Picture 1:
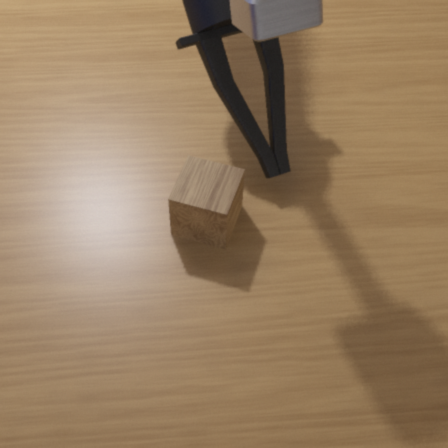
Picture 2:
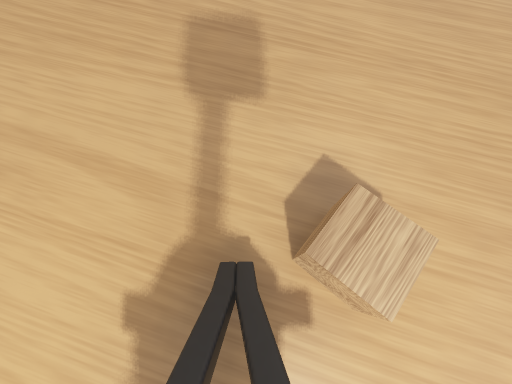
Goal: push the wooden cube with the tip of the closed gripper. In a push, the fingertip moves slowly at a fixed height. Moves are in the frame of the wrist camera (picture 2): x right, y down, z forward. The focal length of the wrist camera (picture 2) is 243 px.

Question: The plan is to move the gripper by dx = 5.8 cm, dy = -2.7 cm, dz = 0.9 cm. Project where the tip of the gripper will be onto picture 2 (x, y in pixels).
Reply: [344, 215]

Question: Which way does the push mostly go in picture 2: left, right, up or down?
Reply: right

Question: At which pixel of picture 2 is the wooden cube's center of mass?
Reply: [354, 251]

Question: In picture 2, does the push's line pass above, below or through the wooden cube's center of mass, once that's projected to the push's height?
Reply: Above it

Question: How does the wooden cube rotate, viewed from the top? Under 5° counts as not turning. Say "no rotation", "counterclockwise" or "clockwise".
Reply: clockwise
